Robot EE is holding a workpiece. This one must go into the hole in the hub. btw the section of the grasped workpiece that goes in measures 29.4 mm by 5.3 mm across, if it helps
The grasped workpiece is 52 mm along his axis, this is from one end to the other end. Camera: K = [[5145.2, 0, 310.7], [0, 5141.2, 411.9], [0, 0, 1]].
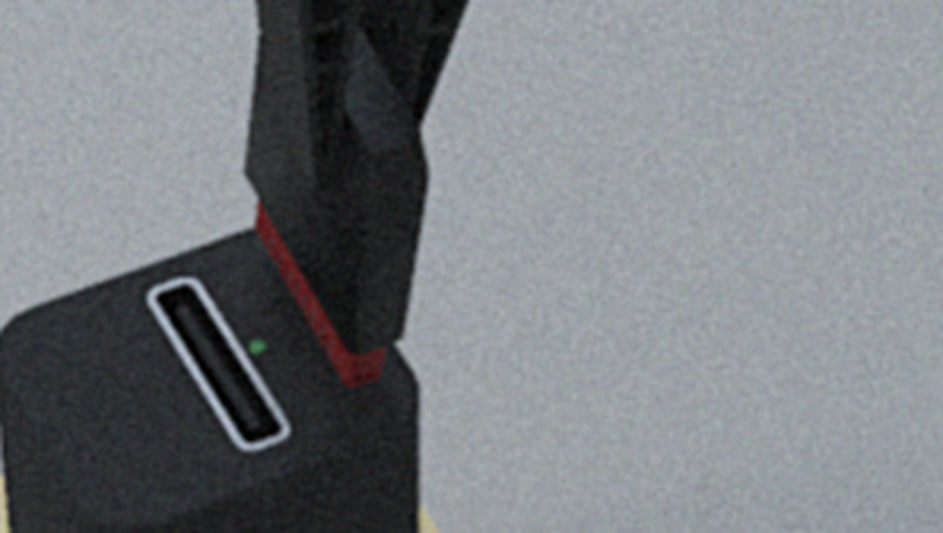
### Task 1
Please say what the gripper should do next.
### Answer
Swing the workpiece's rear end 5° left and 8° away from the camera, pivoting on its tip. Shift the workpiece 13.3 mm left and 7.2 mm towards the camera. Then guide it straight in.
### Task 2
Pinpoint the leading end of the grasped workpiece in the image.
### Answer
(316, 298)
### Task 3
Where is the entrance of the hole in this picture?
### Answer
(217, 362)
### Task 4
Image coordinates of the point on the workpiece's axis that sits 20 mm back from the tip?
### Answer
(328, 211)
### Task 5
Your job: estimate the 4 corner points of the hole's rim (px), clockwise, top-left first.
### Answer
(150, 294), (190, 279), (287, 432), (246, 448)
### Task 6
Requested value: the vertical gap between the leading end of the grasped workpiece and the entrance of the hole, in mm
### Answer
4.1 mm
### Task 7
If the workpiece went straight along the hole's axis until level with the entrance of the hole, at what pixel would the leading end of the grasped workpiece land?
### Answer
(317, 319)
